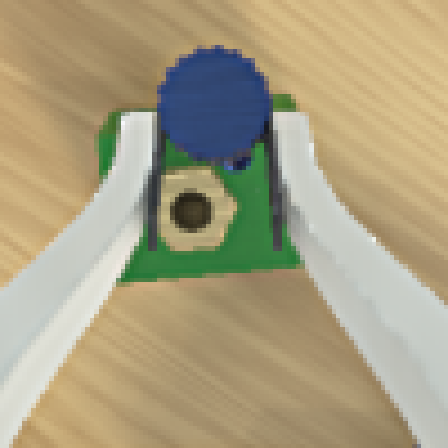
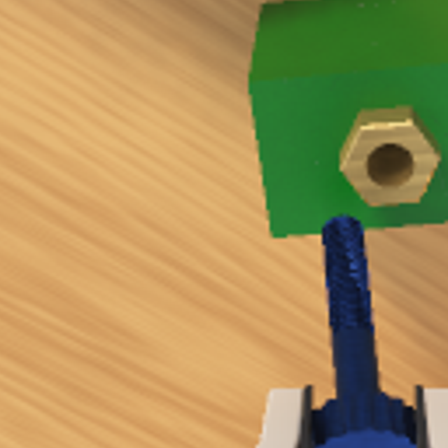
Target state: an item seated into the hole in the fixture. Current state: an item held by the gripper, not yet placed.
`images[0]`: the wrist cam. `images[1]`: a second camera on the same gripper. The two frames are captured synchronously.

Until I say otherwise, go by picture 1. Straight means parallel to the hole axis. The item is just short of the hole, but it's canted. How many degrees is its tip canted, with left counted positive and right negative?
-5°

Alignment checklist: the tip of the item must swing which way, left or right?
left

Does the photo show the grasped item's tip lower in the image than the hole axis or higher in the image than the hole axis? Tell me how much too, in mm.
9.2 mm higher

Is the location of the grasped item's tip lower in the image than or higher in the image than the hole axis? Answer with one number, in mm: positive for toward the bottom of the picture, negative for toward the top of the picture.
-9.2

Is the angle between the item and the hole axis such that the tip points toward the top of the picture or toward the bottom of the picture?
down

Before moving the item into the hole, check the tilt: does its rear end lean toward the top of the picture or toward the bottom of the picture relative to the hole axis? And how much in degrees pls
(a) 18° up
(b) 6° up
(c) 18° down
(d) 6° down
a

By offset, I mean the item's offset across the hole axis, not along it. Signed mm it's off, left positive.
-6.6 mm
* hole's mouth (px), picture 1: (191,211)
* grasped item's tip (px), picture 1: (235,153)
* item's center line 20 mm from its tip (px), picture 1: (225,130)
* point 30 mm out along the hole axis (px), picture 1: (187,255)
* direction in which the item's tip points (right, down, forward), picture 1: [0.08, 0.16, 0.98]
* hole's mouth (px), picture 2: (390,165)
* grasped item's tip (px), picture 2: (342,229)
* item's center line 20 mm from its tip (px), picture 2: (352,337)
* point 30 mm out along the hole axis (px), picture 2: (394,272)
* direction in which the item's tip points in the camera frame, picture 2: [-0.08, -0.79, 0.60]
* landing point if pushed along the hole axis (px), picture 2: (342,226)
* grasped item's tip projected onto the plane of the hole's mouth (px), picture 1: (234,152)
